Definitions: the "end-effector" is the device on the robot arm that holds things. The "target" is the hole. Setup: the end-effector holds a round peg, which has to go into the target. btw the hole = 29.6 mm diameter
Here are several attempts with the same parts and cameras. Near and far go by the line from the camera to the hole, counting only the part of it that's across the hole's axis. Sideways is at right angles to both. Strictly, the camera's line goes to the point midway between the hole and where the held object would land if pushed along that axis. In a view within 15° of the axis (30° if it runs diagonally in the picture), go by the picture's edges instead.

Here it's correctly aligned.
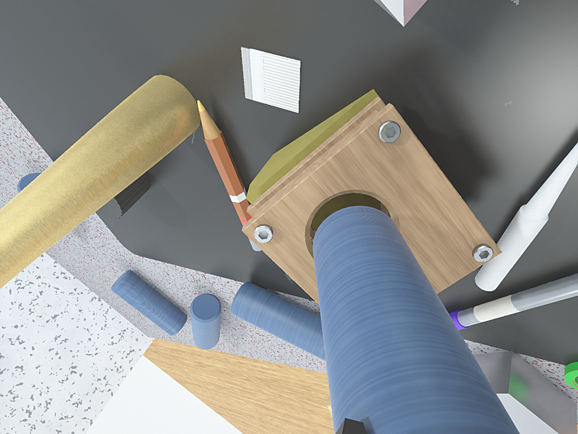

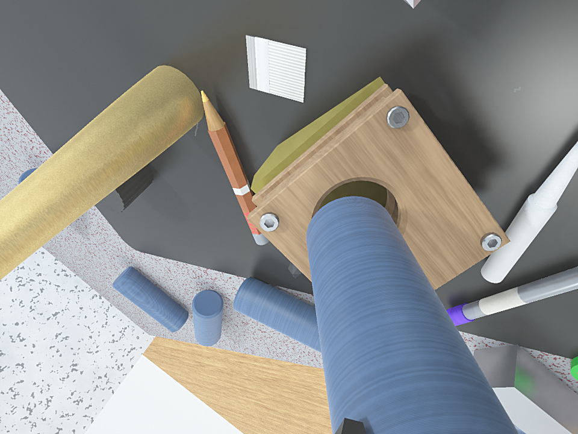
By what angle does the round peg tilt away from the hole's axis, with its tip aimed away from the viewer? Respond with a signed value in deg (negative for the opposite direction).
-3
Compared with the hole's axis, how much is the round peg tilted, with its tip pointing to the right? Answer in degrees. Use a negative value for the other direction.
-1
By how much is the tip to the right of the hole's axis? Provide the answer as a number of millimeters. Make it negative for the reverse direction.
-4.4
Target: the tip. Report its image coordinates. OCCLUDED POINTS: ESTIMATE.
x=349, y=233
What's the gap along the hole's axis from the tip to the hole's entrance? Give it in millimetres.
6.7 mm

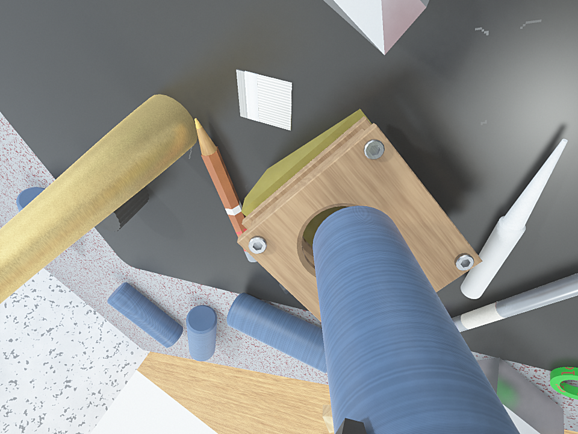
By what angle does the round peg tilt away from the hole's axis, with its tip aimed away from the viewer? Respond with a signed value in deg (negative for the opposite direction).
-1
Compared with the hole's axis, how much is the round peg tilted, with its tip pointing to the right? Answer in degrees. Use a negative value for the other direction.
+1
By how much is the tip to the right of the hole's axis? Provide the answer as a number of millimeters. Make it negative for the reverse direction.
+4.8
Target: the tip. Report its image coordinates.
x=355, y=242
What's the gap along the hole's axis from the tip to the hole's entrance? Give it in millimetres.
12.0 mm

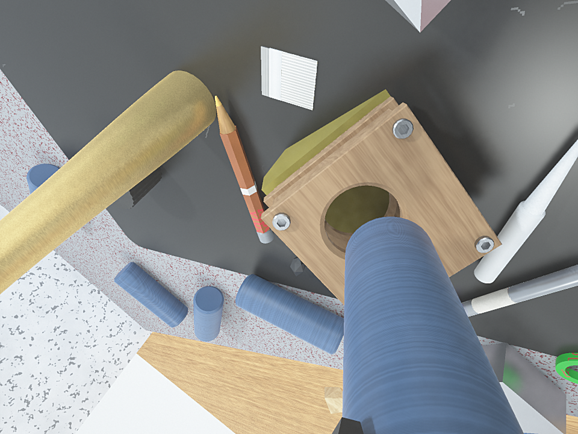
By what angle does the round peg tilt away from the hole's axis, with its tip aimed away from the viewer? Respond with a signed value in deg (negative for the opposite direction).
+6
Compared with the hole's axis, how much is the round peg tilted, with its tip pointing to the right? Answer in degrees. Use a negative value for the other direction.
+6
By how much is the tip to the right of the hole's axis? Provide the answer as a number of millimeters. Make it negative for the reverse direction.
+3.3
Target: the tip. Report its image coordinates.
x=388, y=254
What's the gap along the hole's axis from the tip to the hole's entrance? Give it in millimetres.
17.1 mm

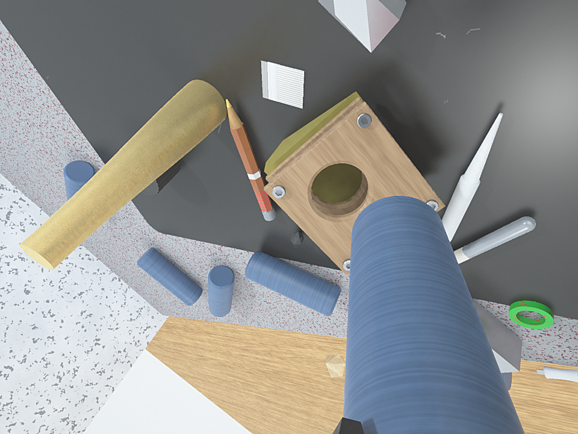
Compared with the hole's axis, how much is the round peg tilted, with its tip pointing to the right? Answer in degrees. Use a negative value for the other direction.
+10
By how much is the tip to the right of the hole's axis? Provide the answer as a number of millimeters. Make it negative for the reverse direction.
+13.6
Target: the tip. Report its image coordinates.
x=396, y=233
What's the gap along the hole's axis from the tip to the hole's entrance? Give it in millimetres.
67.8 mm

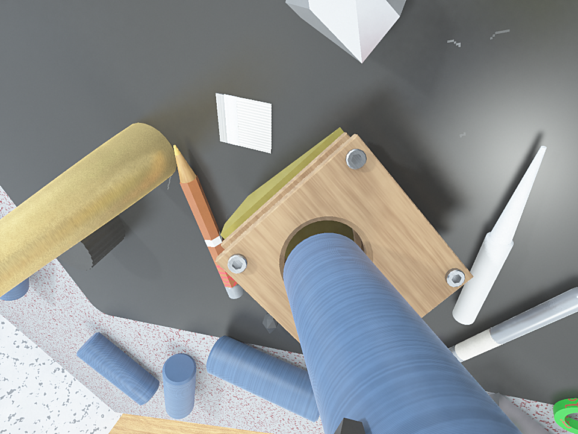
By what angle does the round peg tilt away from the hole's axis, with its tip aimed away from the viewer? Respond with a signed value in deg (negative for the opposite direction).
-3
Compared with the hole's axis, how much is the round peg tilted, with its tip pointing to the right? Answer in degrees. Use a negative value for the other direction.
-3
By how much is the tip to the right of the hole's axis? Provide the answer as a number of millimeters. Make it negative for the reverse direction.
-1.9
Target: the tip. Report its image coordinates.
x=324, y=270
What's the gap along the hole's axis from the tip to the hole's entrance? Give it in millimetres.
3.6 mm

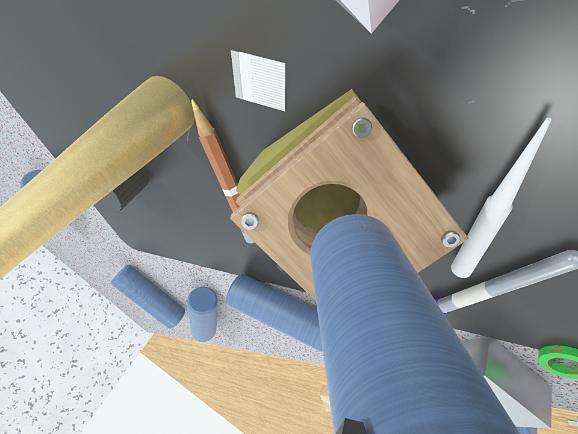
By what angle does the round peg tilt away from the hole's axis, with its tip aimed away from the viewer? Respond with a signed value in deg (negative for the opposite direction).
+2
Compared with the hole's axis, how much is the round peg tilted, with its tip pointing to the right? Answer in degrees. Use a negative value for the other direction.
-1
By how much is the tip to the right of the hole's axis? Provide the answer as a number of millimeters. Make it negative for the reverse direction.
+4.5
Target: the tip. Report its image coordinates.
x=352, y=251
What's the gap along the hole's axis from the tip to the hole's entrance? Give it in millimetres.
19.4 mm

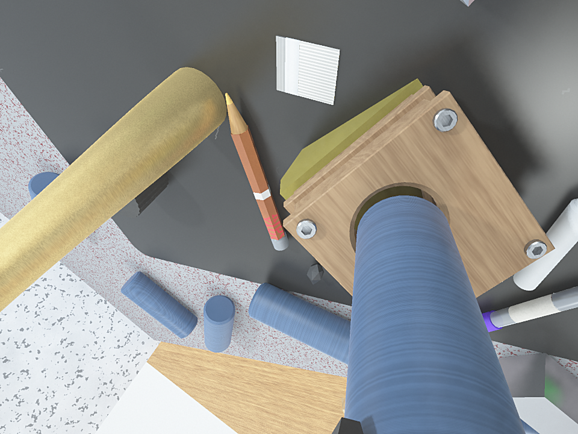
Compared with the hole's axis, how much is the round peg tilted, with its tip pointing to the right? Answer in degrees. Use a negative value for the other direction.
+12
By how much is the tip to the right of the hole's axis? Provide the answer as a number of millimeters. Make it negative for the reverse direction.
+0.1
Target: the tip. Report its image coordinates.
x=401, y=233
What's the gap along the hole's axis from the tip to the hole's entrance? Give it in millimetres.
2.7 mm
